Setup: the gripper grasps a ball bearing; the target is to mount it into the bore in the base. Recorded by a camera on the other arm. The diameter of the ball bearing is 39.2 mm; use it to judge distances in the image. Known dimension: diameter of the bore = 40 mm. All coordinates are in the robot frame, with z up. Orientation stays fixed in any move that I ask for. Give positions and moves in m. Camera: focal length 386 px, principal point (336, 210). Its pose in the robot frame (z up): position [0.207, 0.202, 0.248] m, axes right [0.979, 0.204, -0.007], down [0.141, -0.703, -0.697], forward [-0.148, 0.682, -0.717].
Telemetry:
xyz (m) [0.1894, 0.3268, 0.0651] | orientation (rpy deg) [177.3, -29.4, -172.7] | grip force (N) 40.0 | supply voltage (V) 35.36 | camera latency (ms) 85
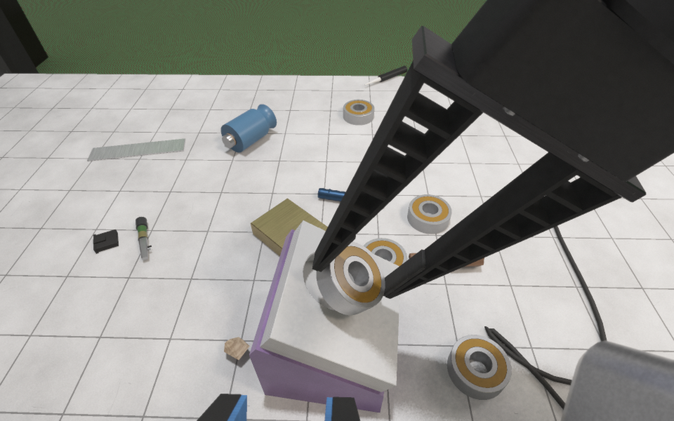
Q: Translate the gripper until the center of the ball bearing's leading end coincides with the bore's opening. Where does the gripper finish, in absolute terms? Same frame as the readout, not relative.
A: [0.1808, 0.3344, 0.0543]
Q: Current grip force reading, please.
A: 40.0 N
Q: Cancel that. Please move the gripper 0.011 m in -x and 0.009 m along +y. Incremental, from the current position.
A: [-0.0110, 0.0090, 0.0000]
